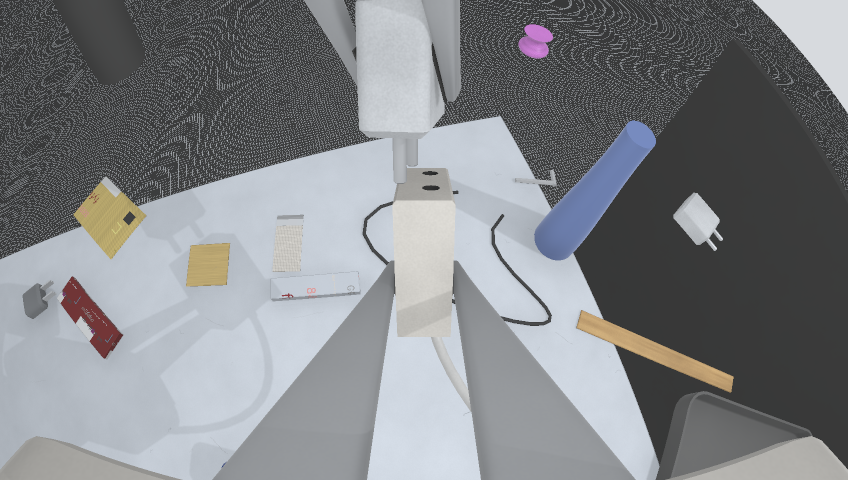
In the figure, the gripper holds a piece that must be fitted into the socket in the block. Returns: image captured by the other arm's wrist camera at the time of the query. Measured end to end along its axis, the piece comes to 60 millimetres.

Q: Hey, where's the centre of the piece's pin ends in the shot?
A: [406, 173]
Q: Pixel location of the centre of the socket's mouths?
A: [430, 180]
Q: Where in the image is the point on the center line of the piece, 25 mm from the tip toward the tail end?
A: [405, 101]
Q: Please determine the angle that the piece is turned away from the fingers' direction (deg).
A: 28.3
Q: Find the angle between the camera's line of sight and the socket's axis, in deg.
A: 74.1
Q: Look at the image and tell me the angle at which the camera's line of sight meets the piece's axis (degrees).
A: 71.7
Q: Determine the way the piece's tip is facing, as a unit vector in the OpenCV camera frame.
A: [0.00, 0.89, 0.46]
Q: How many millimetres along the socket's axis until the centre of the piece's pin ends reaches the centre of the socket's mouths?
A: 3 mm
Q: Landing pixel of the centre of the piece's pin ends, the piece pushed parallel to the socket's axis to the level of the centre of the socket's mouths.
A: [406, 182]
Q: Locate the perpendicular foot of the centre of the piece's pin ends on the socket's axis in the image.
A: [430, 170]
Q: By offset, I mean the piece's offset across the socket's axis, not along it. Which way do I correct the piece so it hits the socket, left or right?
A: right
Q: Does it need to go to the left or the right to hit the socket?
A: right
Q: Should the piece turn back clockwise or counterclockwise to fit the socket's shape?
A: counterclockwise
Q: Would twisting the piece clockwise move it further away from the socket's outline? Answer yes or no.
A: Yes
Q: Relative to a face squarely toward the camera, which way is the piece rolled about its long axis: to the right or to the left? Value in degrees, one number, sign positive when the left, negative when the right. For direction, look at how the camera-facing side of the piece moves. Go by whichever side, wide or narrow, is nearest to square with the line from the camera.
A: 12.8
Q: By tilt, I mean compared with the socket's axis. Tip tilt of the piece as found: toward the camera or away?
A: As found, the tip is tilted 3.4° away from the camera.
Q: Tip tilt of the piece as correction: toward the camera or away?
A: As correction, the tip should be tilted 3.4° toward the camera.
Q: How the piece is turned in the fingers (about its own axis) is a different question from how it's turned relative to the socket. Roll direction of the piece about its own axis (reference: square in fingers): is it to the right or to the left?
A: right
